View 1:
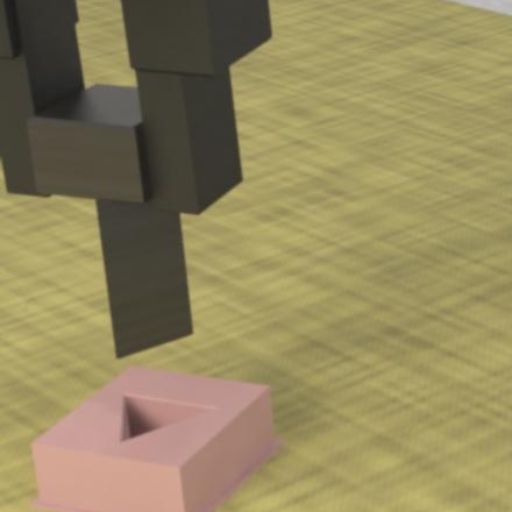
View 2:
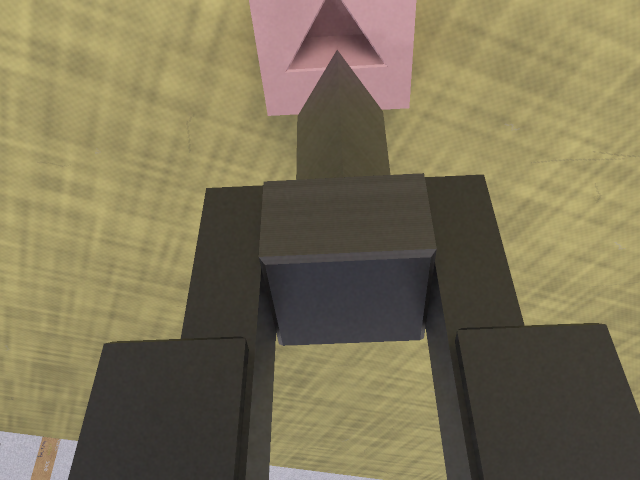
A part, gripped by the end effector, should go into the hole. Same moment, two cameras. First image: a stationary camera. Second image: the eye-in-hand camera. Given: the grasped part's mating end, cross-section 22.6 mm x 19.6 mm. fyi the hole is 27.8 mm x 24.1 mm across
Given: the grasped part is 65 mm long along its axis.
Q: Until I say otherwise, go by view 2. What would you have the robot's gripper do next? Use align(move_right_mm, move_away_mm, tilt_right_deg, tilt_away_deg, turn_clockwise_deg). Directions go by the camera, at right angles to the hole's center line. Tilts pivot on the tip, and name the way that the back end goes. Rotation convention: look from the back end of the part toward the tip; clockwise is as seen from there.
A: align(-0.6, -0.1, 0, 0, 0)
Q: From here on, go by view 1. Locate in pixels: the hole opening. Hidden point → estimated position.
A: (153, 413)
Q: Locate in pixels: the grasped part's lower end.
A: (143, 340)
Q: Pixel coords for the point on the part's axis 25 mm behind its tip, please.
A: (132, 251)
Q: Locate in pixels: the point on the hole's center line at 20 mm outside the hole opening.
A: (145, 345)
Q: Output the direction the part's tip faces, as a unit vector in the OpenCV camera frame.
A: [0.03, 0.92, 0.40]
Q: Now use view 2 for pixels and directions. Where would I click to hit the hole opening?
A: (334, 43)
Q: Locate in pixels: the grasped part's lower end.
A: (339, 92)
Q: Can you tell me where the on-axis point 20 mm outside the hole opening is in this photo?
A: (336, 88)
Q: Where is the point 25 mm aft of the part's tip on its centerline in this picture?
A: (342, 160)
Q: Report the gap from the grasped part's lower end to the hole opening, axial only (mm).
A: 21
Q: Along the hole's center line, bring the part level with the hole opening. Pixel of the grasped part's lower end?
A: (336, 43)
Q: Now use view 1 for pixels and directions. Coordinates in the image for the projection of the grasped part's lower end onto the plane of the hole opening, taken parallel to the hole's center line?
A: (152, 413)
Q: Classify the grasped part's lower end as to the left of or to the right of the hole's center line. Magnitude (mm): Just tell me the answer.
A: 0 mm
